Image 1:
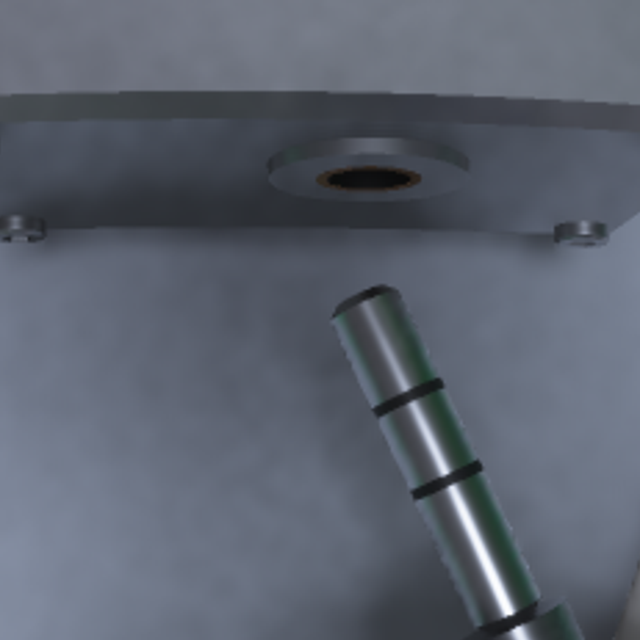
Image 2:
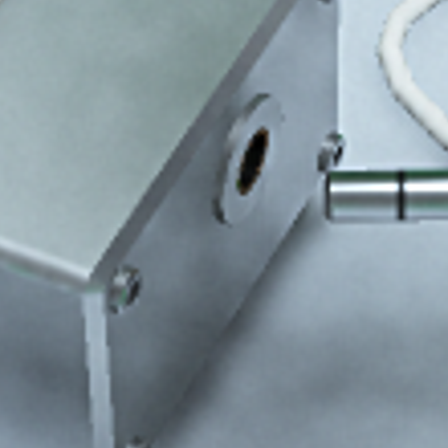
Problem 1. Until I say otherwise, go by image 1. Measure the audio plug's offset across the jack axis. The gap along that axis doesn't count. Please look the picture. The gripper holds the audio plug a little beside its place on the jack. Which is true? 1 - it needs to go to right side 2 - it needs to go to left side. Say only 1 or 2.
1
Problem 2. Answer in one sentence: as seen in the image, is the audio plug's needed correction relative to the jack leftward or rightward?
Its needed correction is rightward.
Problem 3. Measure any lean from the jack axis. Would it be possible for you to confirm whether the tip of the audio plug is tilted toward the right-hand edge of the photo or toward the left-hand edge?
It is tilted toward the left-hand edge.
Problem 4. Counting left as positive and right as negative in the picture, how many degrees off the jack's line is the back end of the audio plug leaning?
-25°
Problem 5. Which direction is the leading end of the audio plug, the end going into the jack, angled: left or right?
left
